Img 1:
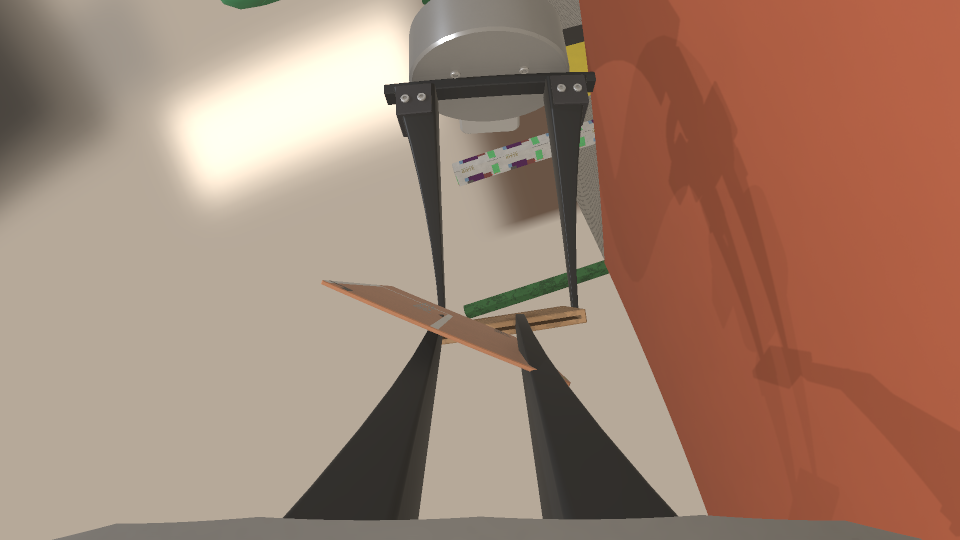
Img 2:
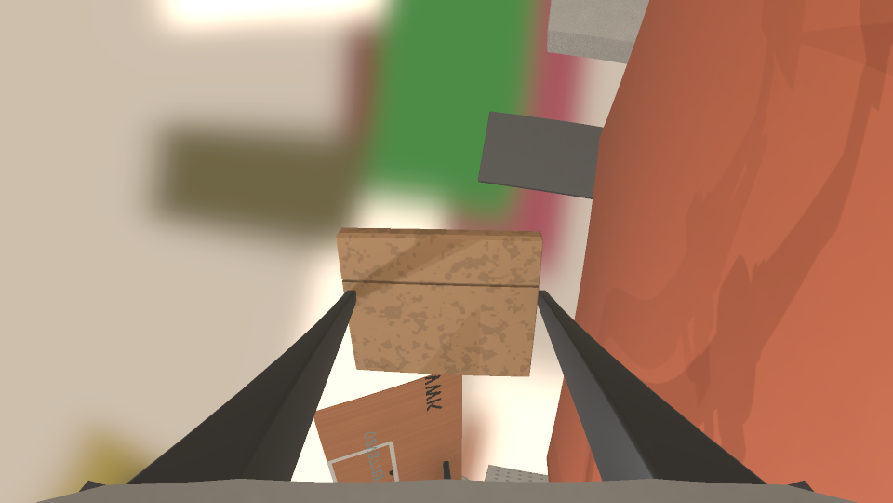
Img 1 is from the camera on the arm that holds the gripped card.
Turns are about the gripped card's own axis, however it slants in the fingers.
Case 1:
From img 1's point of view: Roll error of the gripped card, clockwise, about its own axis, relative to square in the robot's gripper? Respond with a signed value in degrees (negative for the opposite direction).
22.5
